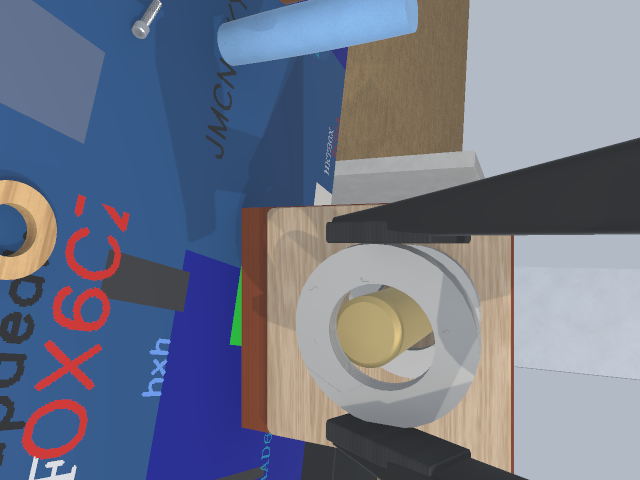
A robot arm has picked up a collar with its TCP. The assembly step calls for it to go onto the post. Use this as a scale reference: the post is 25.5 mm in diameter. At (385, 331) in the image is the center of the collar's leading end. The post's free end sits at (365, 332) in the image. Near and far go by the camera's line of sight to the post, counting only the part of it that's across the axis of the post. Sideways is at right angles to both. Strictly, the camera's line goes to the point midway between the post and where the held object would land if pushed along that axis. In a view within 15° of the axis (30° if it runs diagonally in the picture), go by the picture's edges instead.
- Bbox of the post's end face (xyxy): [337, 302, 394, 363]
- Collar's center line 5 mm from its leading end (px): (380, 337)
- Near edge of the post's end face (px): (390, 319)
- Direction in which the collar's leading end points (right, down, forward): [0.44, -0.17, 0.88]
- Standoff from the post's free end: 7 mm
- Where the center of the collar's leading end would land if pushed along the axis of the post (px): (392, 328)
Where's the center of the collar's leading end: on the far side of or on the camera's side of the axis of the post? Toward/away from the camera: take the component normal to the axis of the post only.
Camera's side
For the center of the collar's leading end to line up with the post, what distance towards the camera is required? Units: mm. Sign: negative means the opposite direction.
-10
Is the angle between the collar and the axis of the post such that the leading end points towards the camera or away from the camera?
Towards
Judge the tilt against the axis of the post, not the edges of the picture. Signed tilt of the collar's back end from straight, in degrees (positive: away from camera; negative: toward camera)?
+5°
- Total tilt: 10 deg
